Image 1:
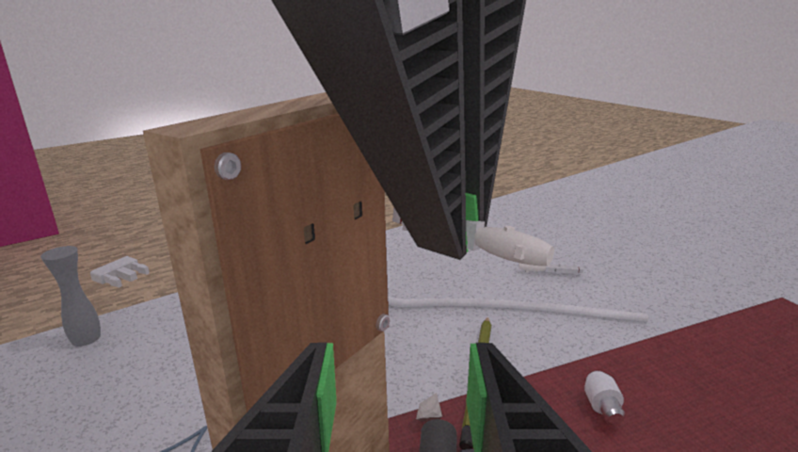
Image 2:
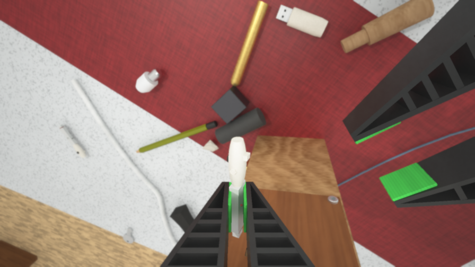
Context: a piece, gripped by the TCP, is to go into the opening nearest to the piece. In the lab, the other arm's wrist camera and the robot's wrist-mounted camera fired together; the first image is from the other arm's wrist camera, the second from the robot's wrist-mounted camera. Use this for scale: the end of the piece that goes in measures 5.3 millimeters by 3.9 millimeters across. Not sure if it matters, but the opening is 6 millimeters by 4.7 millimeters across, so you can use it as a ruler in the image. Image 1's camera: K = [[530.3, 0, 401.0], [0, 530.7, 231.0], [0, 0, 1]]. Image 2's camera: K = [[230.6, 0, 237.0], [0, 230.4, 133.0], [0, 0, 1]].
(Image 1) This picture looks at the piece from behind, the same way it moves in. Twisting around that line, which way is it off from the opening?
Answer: Clockwise.
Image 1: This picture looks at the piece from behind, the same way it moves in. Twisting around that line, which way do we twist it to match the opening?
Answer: Counterclockwise.
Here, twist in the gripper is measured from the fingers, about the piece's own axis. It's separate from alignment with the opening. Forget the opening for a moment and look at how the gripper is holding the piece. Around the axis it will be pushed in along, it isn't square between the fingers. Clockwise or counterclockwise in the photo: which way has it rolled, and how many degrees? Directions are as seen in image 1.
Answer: clockwise, 24 degrees
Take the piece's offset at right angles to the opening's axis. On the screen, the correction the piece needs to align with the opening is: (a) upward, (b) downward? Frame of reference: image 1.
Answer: (b) downward
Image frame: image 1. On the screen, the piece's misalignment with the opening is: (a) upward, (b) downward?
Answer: (a) upward
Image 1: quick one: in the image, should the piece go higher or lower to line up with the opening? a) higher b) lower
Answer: b
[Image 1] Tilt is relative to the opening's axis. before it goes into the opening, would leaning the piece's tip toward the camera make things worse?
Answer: no
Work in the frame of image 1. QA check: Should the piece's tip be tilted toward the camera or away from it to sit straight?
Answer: The tip should be tilted 2° toward the camera.
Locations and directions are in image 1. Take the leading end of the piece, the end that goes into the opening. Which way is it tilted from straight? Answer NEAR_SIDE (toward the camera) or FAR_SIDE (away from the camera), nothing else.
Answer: FAR_SIDE
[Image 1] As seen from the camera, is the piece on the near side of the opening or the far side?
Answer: far
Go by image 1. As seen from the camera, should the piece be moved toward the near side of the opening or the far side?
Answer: near
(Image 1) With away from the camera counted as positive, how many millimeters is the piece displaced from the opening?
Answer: 6.5 mm
